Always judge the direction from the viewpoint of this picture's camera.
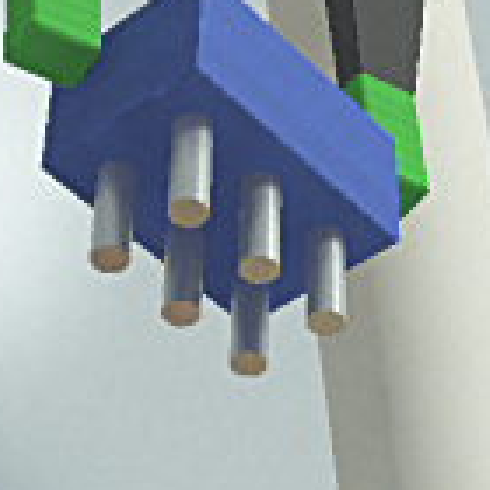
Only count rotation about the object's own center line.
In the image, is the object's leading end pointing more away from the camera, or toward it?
toward
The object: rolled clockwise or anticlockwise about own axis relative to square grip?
clockwise
